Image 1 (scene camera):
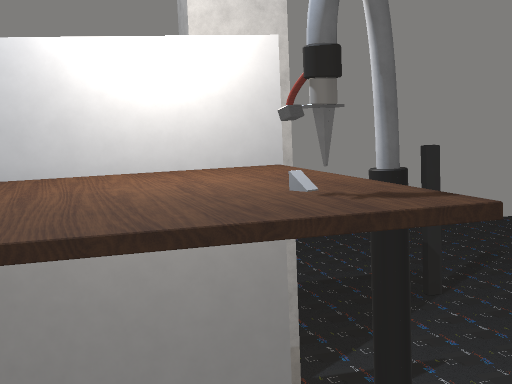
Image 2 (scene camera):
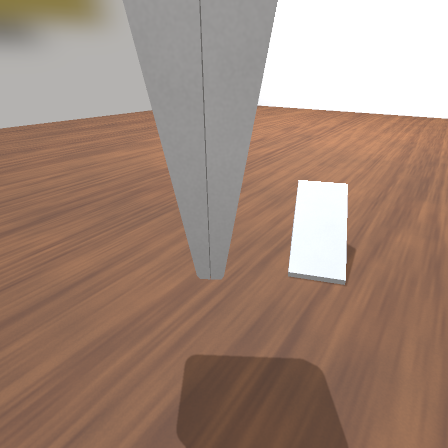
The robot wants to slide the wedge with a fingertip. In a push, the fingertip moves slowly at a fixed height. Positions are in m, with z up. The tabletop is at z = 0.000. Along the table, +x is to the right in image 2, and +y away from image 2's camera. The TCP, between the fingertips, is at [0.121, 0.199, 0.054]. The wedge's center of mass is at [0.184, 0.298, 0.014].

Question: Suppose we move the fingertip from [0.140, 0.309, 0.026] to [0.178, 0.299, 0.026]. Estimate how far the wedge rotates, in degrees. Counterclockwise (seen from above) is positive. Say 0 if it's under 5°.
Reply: 0
